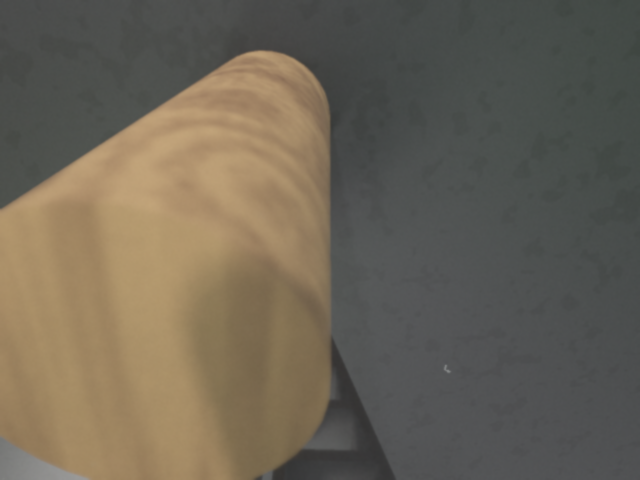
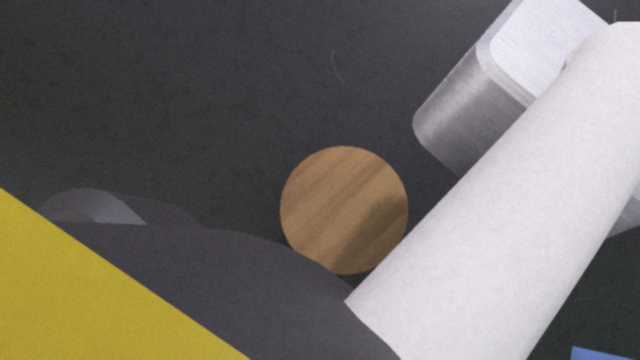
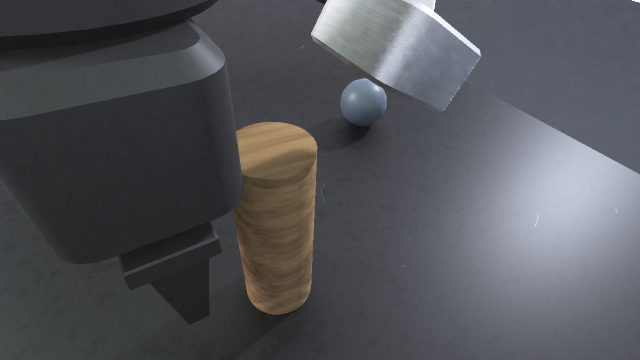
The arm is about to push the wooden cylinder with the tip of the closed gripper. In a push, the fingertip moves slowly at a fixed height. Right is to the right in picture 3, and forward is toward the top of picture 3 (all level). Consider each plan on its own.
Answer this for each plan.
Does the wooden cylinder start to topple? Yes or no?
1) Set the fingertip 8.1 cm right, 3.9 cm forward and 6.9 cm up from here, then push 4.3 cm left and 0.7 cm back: Yes
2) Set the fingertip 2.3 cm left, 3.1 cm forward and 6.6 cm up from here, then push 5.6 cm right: Yes
